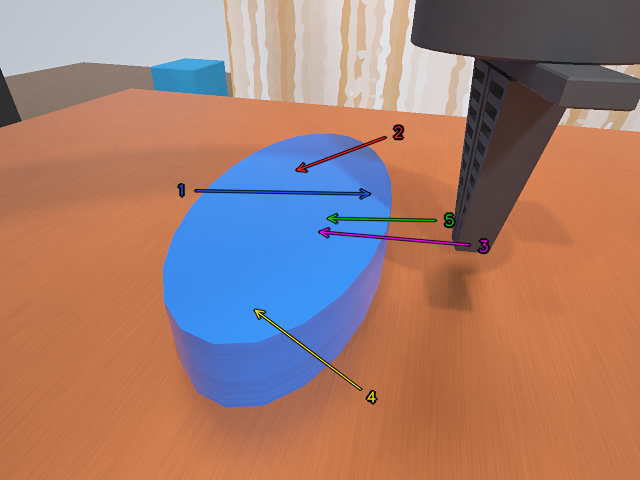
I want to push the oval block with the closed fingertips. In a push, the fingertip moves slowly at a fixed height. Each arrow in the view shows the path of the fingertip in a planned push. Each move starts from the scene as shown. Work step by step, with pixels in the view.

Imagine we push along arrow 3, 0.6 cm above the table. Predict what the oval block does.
Center of mass: [298, 219]
Path: [469, 244] to [320, 232]
Looking along the push, its line passes 0.1 cm right of the center of mass.
That leaves almost no lever to turn it.
Answer: It slides along with almost no turn.

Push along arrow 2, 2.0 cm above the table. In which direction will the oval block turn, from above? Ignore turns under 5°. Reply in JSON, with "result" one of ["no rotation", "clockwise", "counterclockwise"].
Center of mass: [298, 219]
Path: [385, 137] to [297, 170]
Looking along the push, its line passes 2.6 cm right of the center of mass.
Pushing on the right turns it counterclockwise.
Answer: {"result": "counterclockwise"}
